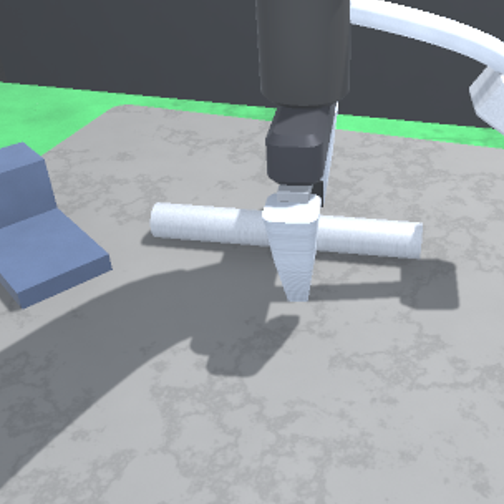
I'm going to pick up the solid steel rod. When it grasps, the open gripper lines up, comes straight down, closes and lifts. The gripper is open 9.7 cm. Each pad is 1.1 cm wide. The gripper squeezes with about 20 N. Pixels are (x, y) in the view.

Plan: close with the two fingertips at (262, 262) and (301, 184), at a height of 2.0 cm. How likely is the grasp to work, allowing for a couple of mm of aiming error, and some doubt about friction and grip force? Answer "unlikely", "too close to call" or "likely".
unlikely
